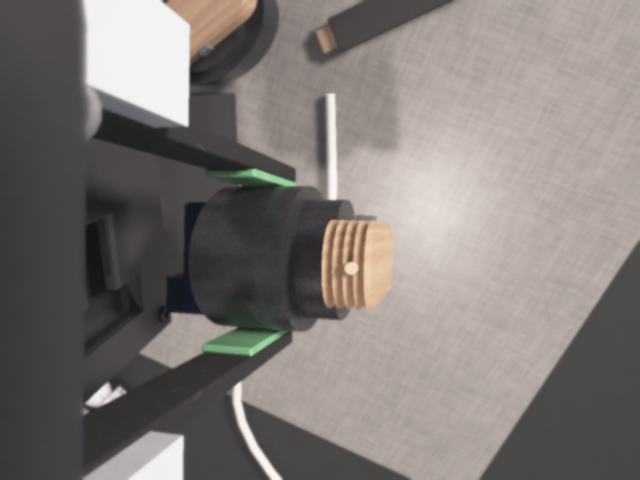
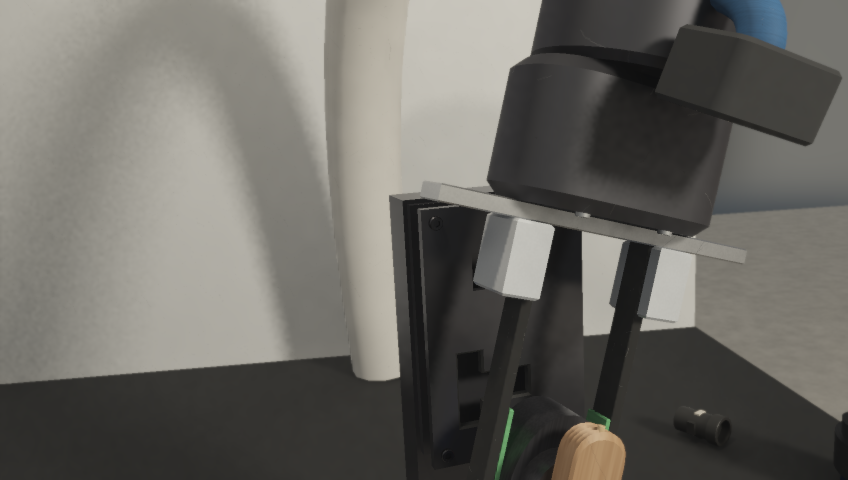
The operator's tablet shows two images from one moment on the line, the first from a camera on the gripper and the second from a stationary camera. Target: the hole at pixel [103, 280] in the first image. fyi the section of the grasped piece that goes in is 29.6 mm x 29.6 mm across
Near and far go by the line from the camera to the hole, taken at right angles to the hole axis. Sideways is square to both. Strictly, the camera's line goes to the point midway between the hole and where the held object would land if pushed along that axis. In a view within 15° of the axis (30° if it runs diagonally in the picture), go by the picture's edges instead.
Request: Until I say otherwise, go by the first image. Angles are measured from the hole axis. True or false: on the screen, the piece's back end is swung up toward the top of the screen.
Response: True
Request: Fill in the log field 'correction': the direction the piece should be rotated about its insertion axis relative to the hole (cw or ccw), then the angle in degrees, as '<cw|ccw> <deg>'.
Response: ccw 16
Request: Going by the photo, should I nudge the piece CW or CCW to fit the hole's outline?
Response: Nudge it 16° CCW.
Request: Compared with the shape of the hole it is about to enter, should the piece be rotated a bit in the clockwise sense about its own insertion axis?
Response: No
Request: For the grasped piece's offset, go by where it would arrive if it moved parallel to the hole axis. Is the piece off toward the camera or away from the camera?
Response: away from the camera
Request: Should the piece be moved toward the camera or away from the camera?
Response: toward the camera
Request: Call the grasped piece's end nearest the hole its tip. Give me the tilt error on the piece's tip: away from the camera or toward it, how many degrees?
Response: Away from the camera, 3°
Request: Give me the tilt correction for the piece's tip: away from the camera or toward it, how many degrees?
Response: Toward the camera, 3°
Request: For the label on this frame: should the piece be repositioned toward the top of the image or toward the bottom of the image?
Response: Bottom
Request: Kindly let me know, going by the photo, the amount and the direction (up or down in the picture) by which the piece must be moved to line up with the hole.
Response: Down, 9.4 mm
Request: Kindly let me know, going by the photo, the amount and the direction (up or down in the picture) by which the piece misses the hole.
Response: Up, 9.4 mm
